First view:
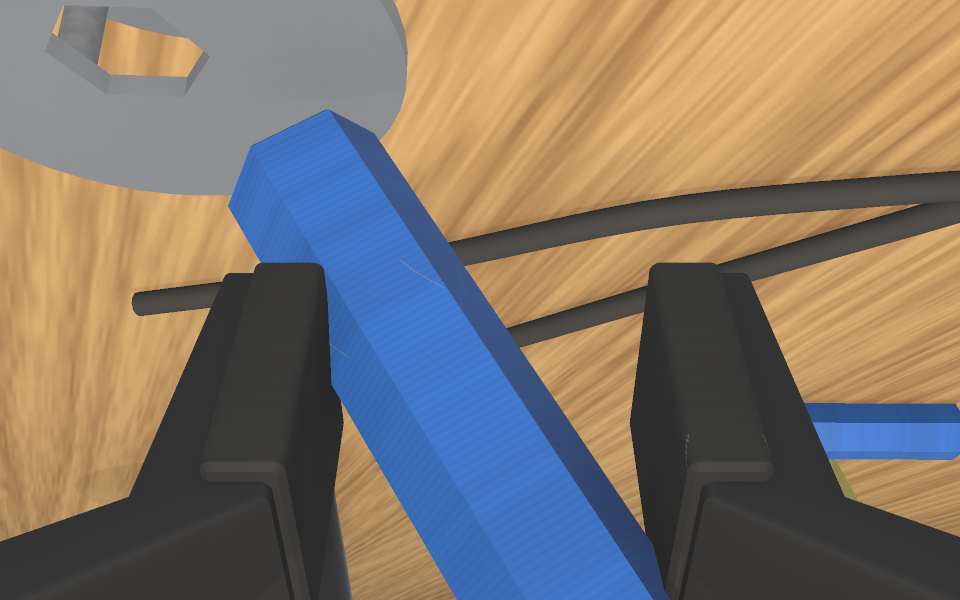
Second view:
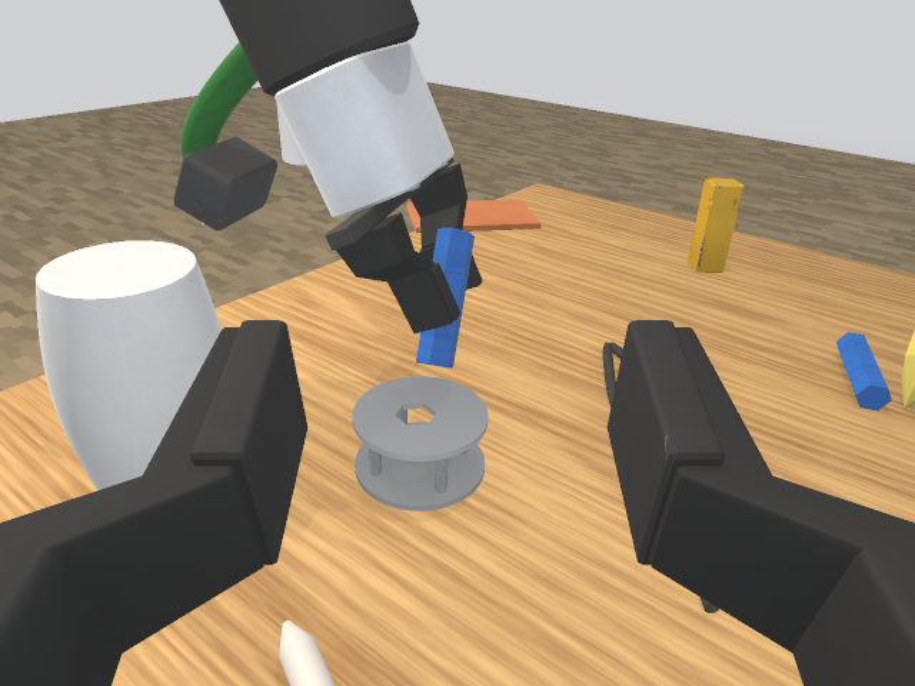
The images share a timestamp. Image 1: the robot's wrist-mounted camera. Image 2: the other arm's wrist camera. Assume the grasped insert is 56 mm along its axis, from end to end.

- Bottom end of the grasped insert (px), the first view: (300, 166)
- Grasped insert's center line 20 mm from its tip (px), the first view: (399, 323)
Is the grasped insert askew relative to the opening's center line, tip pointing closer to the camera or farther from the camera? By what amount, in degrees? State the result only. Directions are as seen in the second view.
30.5 degrees closer
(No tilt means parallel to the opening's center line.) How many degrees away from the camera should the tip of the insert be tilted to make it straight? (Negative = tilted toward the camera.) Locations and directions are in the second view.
30.5°
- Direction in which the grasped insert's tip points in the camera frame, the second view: [-0.16, 0.99, -0.02]
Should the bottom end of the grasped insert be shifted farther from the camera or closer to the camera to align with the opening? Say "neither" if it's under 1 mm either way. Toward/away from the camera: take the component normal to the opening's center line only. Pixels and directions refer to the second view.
Closer
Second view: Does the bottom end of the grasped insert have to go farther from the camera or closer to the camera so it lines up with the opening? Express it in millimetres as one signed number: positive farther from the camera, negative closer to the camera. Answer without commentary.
-17.0
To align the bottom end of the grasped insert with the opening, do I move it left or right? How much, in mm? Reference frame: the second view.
7.5 mm left
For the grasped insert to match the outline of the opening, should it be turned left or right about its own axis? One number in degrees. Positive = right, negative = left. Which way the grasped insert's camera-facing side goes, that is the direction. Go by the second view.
-2.7
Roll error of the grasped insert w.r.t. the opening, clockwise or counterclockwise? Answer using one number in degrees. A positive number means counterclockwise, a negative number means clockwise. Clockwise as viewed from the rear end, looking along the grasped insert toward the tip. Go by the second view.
2.7
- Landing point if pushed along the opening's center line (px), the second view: (434, 390)
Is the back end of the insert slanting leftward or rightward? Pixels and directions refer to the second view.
It slants rightward.
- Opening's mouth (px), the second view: (415, 413)
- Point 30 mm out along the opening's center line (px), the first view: (79, 322)
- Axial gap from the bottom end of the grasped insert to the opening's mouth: 12.4 mm
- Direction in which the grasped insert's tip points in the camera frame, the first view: [-0.52, -0.77, 0.37]
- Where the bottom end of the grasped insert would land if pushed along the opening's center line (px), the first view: (309, 63)
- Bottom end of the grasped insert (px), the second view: (434, 365)
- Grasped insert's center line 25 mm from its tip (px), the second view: (444, 306)
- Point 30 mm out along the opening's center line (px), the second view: (415, 349)
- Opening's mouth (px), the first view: (127, 53)
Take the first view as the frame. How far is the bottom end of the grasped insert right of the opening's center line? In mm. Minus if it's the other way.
18.1
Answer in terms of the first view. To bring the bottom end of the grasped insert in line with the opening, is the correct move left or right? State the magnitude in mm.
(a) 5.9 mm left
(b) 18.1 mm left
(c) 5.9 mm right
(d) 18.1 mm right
b
